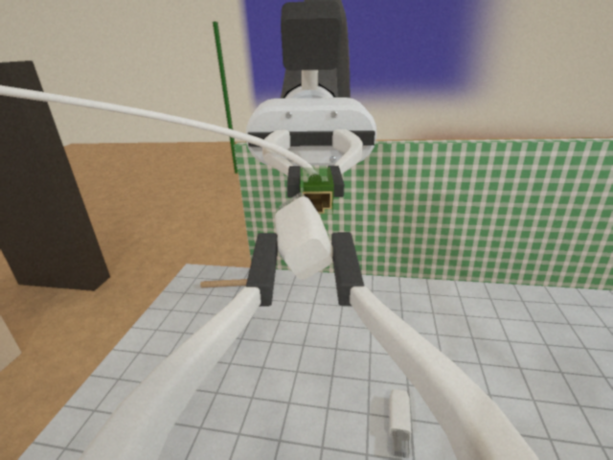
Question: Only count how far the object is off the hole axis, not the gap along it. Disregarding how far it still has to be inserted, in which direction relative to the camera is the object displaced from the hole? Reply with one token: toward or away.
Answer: toward
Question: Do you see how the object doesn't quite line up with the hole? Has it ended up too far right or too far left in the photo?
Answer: It's ended up too far left.
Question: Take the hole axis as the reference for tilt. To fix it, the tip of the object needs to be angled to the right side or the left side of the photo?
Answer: It needs to be angled to the right side.
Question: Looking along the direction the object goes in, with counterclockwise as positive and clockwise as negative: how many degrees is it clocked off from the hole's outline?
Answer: 31°
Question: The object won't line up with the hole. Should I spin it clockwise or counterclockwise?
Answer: Spin it 31° clockwise.
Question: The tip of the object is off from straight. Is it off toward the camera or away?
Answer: away
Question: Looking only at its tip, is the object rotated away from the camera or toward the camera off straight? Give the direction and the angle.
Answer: Away from the camera, 4°
